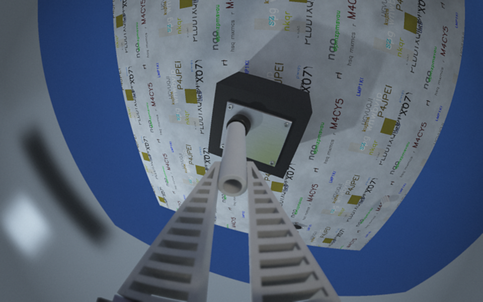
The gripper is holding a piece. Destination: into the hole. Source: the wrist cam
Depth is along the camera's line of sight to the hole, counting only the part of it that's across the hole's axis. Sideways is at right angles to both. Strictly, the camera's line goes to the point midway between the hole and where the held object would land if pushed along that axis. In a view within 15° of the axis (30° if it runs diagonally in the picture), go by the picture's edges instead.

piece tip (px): (235, 130)
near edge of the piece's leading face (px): (240, 122)
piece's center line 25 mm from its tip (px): (235, 141)
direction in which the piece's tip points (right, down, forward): [0.00, -0.50, 0.86]
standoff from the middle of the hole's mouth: 30.5 mm
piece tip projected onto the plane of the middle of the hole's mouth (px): (244, 118)

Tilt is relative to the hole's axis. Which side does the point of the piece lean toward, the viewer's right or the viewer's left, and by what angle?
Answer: The viewer's left, 12.1°

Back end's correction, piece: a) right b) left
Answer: b

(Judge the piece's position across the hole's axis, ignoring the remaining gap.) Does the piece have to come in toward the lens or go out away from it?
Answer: out

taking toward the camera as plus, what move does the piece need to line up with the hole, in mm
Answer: -17.4 mm

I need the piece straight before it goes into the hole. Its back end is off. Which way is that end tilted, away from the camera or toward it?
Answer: Toward the camera.

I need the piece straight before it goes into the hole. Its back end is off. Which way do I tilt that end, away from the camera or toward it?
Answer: Away from the camera.
